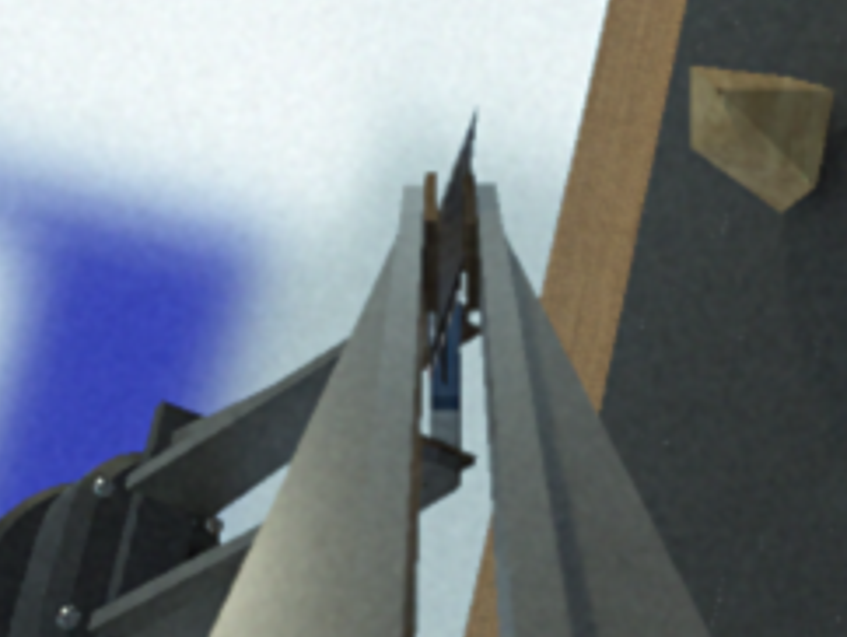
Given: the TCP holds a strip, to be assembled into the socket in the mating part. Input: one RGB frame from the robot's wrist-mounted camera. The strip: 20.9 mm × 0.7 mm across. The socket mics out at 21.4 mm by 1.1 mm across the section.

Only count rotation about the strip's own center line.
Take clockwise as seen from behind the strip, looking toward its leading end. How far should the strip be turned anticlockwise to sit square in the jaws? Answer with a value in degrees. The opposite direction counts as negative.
16
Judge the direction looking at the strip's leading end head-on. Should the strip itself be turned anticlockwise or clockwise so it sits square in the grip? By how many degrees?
16 degrees clockwise
